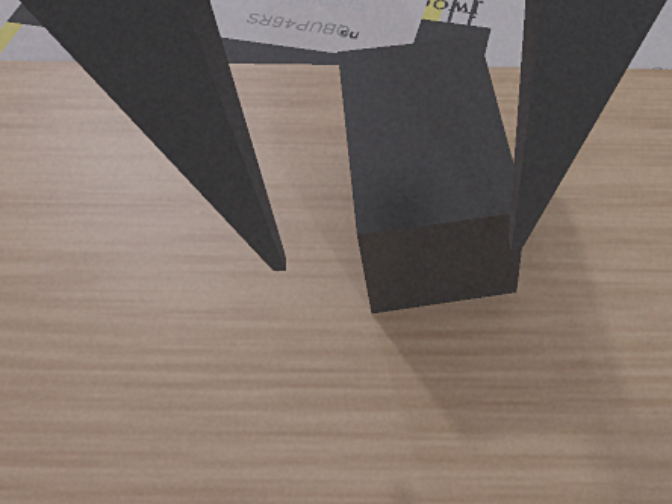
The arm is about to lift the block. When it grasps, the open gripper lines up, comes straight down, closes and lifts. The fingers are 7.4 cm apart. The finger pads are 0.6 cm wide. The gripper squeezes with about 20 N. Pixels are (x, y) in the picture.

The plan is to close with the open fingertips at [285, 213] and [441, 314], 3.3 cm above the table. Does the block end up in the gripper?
No.
